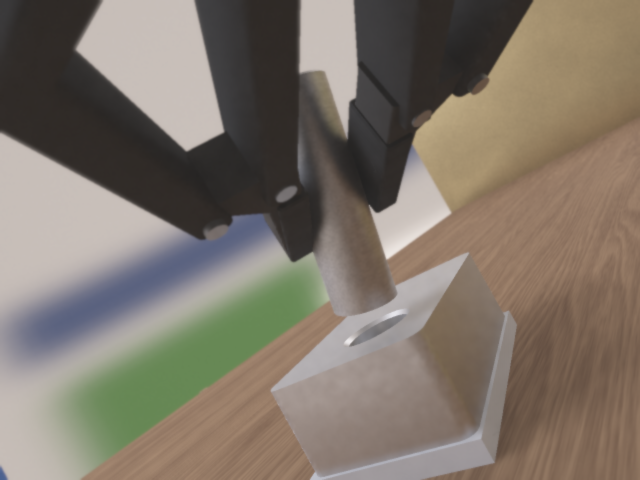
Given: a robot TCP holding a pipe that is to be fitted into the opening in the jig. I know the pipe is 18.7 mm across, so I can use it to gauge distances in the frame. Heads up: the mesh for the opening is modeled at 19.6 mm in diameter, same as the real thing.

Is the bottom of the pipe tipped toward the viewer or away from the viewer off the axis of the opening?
Away
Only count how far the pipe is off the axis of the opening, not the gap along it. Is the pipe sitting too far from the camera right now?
No
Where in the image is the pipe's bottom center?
(365,301)
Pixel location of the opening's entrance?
(376,327)
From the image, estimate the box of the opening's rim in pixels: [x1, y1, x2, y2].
[347, 310, 405, 344]
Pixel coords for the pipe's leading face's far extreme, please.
(361,293)
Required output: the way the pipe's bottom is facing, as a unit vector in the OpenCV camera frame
[0.32, 0.93, 0.14]
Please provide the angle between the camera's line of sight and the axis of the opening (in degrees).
79
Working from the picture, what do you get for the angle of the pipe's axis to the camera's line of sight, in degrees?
73
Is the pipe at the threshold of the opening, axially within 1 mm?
No
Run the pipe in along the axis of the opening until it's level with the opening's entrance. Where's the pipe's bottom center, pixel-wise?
(380,328)
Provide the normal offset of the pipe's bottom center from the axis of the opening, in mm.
5.3
